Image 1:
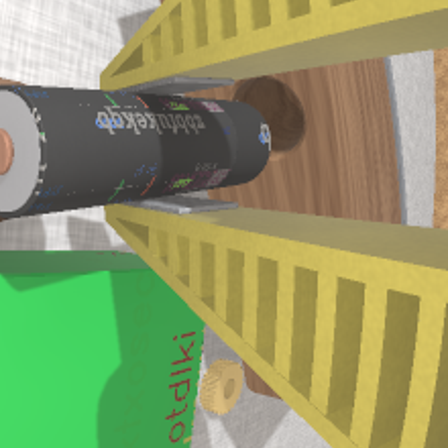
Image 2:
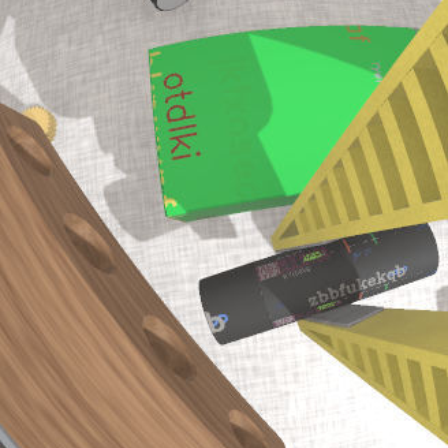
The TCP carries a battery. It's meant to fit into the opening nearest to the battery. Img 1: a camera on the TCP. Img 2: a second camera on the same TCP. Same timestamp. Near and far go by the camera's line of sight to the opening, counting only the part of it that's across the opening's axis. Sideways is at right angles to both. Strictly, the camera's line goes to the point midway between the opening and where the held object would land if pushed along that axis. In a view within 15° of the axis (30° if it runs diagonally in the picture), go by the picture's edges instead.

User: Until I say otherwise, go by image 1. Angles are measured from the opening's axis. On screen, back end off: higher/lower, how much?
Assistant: Higher, 17°
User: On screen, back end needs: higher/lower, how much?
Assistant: Lower, 17°
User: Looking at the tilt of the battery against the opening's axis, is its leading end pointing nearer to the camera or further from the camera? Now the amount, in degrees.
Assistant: 11° further
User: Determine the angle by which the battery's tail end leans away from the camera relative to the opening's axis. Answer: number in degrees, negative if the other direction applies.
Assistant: -11
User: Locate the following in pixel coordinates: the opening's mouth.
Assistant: [264, 118]
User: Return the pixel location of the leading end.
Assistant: [234, 143]
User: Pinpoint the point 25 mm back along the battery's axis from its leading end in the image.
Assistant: [175, 145]
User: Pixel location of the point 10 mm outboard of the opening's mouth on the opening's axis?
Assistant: [248, 130]
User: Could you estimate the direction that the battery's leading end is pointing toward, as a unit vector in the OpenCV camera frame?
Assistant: [0.70, -0.04, 0.71]
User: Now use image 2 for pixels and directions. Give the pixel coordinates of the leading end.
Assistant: [210, 312]
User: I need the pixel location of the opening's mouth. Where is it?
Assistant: [170, 347]
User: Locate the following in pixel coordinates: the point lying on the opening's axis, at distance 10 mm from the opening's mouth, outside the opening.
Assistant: [194, 328]
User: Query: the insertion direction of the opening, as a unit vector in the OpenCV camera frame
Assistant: [-0.79, 0.61, 0.01]
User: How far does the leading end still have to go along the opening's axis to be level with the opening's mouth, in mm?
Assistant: 17 mm
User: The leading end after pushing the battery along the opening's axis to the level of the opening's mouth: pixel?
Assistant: [169, 345]
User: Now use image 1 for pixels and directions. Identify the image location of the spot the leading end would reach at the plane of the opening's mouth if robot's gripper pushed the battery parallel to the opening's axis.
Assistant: [263, 121]
